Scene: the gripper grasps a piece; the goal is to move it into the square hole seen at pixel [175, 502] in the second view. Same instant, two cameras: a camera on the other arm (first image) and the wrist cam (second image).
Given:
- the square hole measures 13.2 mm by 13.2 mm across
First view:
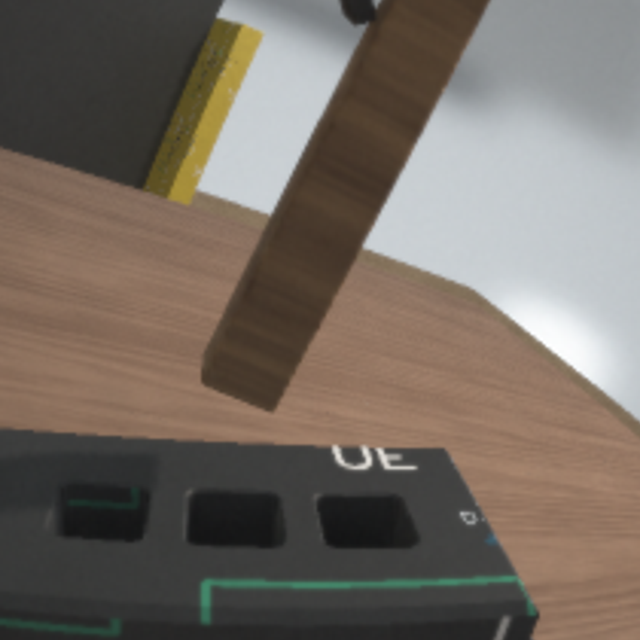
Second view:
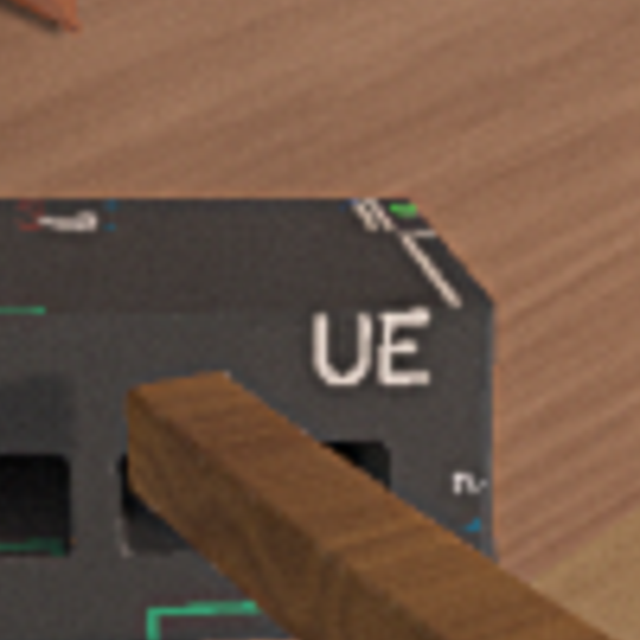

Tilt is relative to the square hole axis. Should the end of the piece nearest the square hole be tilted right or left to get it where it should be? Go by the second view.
right
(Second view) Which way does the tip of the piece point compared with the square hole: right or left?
Left
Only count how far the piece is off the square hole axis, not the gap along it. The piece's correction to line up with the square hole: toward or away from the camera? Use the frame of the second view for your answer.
Away
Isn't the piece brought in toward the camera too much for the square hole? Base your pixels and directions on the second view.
Yes
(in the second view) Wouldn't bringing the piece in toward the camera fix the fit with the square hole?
No
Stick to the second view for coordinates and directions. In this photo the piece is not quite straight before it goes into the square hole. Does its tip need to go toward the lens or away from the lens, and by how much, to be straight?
Away from the lens, 2°
